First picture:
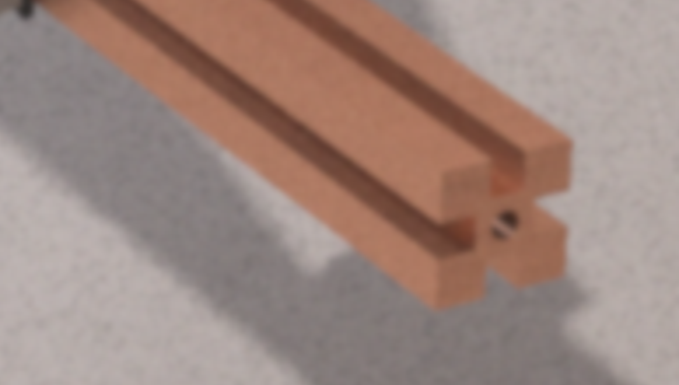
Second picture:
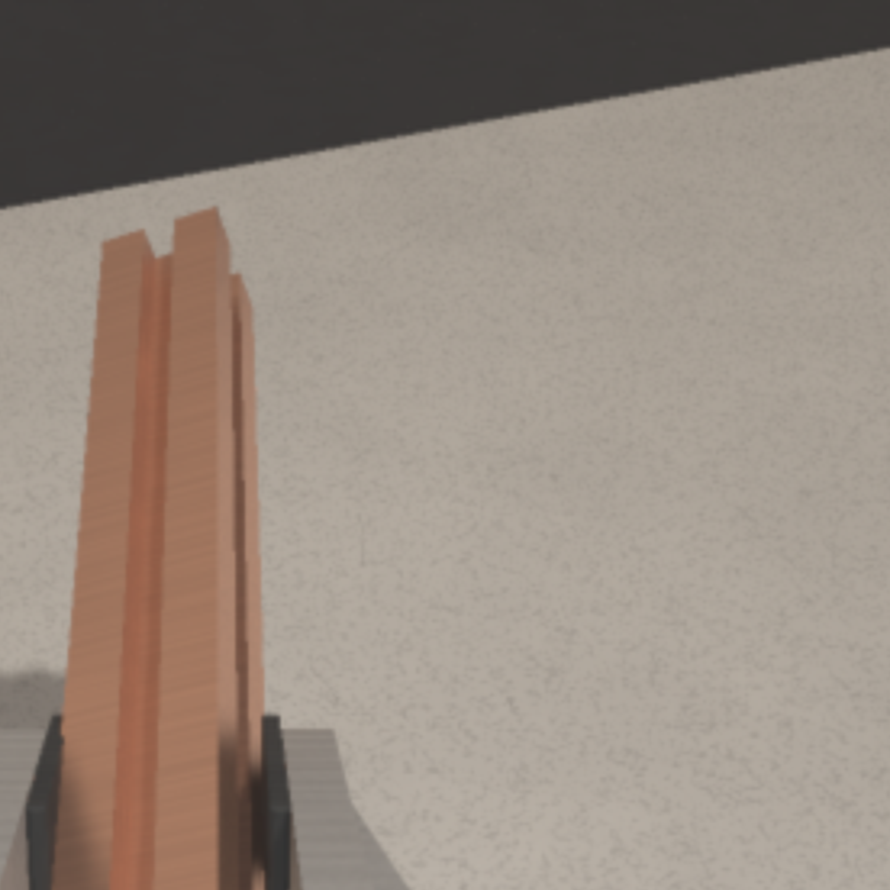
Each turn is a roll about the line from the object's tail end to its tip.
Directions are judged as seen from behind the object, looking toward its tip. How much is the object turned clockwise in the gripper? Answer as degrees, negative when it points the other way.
-19

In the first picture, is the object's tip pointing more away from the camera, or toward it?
toward

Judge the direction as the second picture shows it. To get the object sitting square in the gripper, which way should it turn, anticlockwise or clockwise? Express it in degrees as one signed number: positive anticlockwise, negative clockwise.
-19

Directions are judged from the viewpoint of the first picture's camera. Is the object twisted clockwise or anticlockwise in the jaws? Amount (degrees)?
19 degrees clockwise
